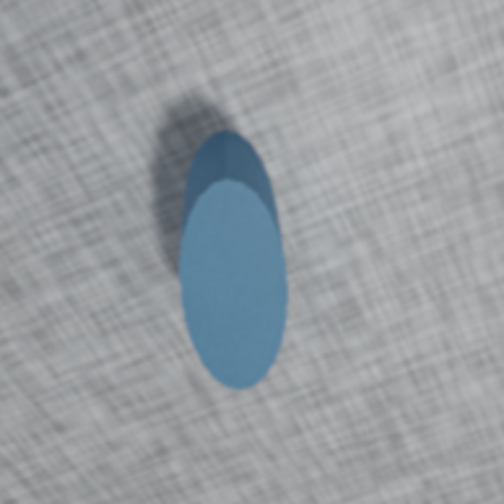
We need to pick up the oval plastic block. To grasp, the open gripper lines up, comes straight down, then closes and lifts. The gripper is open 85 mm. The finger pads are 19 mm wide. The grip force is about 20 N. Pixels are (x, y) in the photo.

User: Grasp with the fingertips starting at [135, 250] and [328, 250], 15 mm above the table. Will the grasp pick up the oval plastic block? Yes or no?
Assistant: Yes
